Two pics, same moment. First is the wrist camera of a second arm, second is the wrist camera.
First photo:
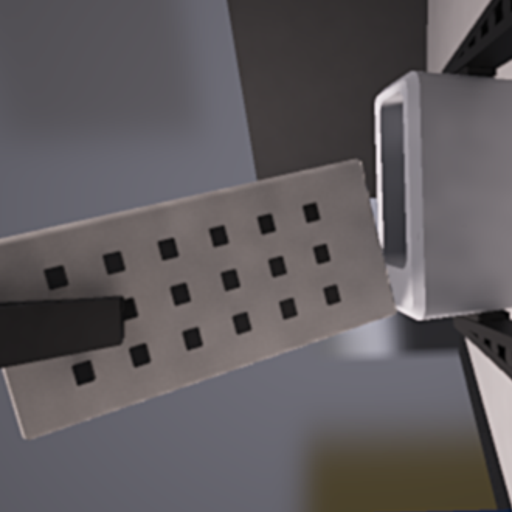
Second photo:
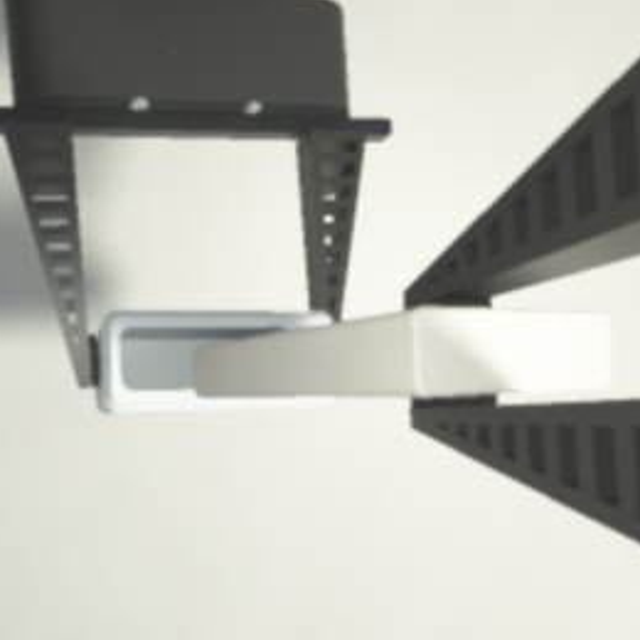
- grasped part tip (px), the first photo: (372, 236)
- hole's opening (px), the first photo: (392, 181)
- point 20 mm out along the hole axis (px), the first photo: (324, 182)
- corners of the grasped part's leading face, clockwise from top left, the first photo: (348, 164), (360, 159), (397, 312), (382, 304)
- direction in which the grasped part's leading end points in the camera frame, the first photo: [0.92, -0.24, 0.30]
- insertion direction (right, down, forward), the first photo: [0.94, -0.03, 0.34]
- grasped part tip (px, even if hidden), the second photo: (269, 370)
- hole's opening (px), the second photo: (209, 358)
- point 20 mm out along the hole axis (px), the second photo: (223, 351)
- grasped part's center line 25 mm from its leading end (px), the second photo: (315, 367)
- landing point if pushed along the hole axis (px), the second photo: (264, 372)
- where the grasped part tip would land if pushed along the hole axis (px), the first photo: (388, 235)
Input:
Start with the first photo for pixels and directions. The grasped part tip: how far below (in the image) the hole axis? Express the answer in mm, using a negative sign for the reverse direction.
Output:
16
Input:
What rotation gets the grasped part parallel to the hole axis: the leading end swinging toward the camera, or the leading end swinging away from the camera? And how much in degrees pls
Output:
2° away
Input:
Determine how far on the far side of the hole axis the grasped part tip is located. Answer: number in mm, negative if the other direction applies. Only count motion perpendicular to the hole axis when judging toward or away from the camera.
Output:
4
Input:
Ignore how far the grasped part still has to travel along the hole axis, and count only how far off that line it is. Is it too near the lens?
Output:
No
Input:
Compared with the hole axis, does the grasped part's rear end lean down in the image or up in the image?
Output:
down
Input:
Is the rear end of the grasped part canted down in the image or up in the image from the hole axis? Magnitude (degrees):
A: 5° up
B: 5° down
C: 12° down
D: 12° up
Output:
C
